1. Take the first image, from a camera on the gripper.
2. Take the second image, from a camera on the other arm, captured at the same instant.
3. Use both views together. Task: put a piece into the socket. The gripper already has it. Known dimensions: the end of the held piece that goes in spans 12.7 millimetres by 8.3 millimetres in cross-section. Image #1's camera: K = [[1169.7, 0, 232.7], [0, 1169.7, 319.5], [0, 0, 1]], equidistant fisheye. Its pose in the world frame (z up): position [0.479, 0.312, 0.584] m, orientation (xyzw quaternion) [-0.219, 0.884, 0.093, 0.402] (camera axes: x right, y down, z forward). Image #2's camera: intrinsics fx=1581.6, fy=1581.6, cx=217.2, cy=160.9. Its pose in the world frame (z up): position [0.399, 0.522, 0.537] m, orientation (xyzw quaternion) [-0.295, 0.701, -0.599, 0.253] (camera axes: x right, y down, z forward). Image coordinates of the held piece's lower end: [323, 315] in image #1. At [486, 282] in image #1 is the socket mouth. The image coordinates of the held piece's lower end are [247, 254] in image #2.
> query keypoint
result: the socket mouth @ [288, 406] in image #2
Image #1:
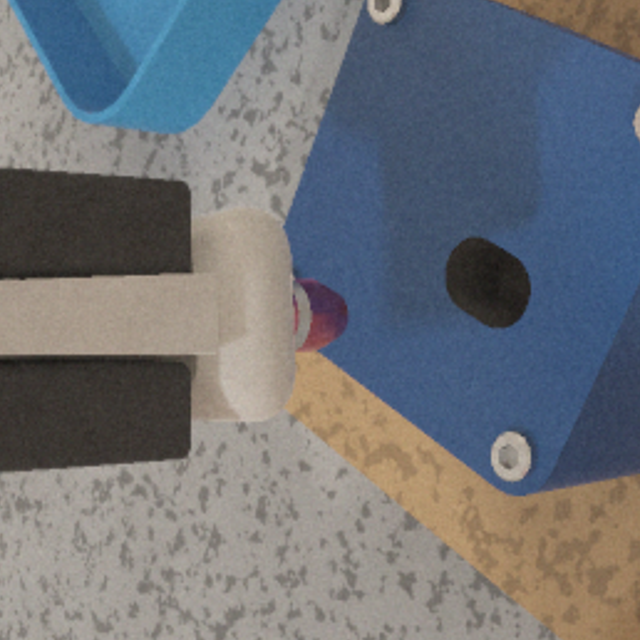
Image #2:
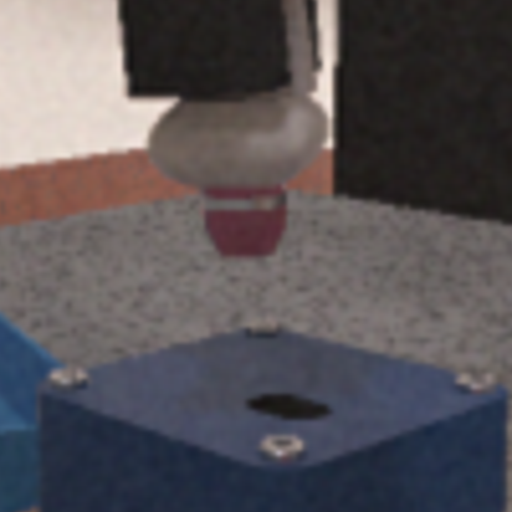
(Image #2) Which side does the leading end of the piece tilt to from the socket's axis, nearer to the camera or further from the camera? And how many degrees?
1° further
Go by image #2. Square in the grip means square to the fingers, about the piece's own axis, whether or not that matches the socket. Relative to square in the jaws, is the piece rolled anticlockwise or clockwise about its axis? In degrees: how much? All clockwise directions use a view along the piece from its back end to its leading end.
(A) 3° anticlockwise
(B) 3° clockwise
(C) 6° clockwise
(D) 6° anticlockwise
A
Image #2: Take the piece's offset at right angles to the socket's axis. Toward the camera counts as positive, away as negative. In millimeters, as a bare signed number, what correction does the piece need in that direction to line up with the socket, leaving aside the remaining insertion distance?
-3.0
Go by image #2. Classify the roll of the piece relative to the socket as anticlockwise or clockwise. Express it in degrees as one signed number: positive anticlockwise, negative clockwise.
+30
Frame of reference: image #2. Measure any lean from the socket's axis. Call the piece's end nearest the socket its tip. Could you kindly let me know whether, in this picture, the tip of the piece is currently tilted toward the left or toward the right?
The tip is tilted toward the right.
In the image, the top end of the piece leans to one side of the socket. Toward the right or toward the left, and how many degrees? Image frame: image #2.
Toward the left, 3°
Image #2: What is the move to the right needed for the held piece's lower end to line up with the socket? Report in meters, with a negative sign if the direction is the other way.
+0.0065
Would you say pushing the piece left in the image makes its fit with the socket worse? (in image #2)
Yes
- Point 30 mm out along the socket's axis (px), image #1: [327, 273]
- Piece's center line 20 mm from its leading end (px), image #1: [185, 318]
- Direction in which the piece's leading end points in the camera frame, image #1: [0.79, -0.02, 0.62]
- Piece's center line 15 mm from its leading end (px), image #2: [241, 157]
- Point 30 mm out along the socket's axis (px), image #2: [289, 218]
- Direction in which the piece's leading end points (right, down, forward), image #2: [0.06, 0.98, 0.16]
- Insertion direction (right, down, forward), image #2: [0.00, 0.99, 0.16]
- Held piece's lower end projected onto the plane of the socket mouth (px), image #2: [247, 412]
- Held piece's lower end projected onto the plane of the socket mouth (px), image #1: [454, 318]
